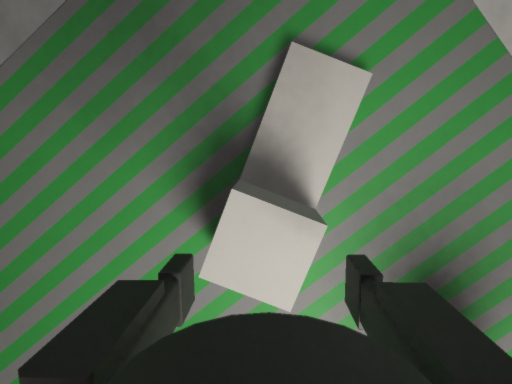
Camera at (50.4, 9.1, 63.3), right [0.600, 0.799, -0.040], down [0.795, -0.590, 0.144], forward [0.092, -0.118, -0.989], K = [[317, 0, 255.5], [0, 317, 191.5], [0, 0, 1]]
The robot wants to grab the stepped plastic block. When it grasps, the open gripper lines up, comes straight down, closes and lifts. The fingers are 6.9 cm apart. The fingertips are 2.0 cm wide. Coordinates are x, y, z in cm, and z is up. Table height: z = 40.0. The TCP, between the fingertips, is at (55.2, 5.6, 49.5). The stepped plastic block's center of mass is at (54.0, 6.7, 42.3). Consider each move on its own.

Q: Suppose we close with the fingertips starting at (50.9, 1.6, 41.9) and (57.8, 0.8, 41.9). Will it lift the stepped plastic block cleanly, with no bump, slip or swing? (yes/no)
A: no

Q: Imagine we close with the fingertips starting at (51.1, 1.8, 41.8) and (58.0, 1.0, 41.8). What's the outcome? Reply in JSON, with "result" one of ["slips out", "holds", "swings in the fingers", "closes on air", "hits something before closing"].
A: {"result": "slips out"}

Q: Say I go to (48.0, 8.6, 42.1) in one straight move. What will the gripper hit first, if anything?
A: Nothing

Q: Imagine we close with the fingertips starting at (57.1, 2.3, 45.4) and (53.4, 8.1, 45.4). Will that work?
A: Yes.

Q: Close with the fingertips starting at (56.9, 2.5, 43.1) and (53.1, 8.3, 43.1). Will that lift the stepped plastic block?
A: Yes

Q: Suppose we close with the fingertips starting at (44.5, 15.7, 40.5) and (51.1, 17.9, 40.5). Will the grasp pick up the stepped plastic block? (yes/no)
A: no
